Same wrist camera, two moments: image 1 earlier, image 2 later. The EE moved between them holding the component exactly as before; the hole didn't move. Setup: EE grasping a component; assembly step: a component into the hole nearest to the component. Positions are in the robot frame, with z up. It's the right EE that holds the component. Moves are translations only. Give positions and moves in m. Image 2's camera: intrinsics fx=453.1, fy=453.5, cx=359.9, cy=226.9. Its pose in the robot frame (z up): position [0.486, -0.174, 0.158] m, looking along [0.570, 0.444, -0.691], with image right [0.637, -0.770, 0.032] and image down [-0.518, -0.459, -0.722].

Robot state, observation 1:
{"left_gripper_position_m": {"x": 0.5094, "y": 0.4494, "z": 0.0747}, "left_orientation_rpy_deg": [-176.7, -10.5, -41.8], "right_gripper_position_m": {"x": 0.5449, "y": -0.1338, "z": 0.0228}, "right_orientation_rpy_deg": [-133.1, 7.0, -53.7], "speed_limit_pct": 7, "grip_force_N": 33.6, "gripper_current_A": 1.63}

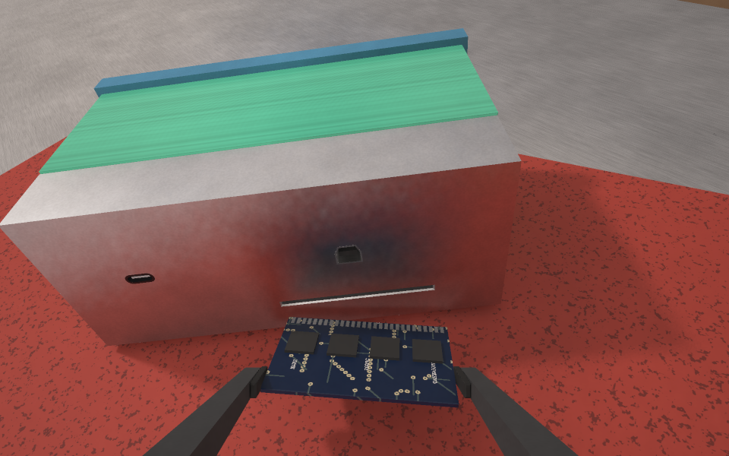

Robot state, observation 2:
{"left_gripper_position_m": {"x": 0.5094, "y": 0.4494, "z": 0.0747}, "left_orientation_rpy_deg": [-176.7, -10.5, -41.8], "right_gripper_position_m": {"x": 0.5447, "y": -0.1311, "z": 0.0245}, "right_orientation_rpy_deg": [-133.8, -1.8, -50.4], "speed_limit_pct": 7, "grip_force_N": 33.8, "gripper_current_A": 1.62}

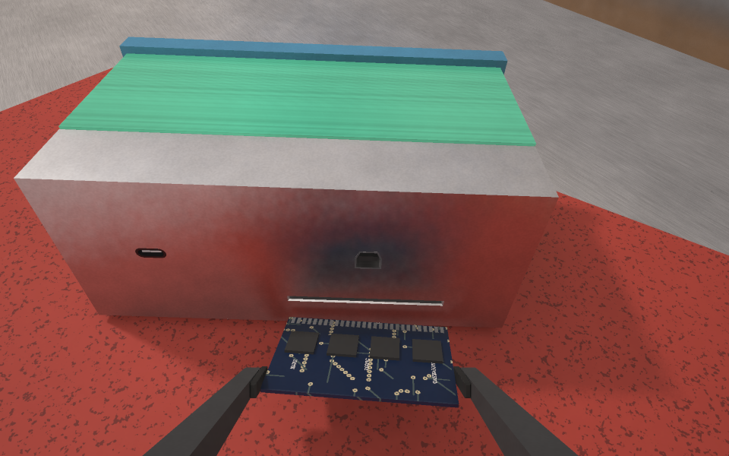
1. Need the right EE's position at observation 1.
{"x": 0.5449, "y": -0.1338, "z": 0.0228}

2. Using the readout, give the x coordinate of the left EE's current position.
0.5094

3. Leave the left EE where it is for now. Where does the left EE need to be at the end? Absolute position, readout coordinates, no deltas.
{"x": 0.5094, "y": 0.4494, "z": 0.0747}

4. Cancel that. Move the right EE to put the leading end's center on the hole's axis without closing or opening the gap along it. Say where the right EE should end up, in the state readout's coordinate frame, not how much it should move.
{"x": 0.5443, "y": -0.1306, "z": 0.0257}
